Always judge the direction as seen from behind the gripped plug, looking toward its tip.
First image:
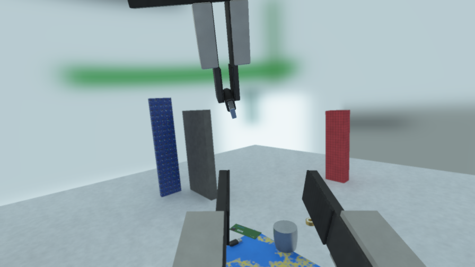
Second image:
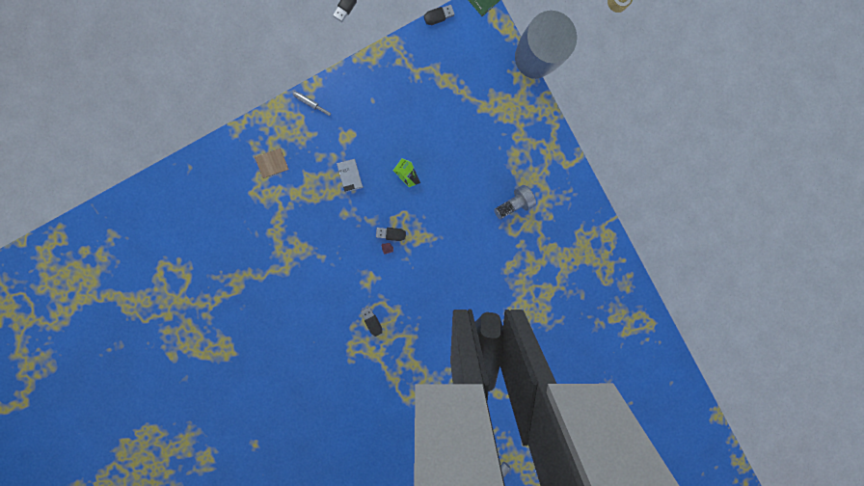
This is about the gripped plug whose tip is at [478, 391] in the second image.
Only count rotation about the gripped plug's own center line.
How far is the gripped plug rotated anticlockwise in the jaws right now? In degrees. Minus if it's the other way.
-9
